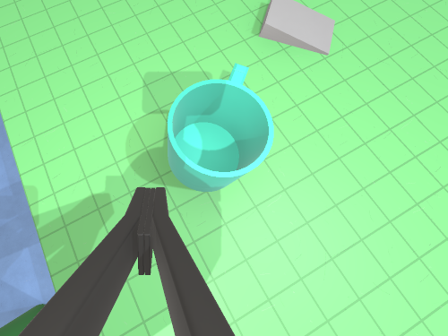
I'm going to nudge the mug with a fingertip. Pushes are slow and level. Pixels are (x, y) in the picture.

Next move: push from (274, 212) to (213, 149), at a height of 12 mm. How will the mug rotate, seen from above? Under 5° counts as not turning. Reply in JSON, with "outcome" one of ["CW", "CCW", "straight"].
{"outcome": "straight"}
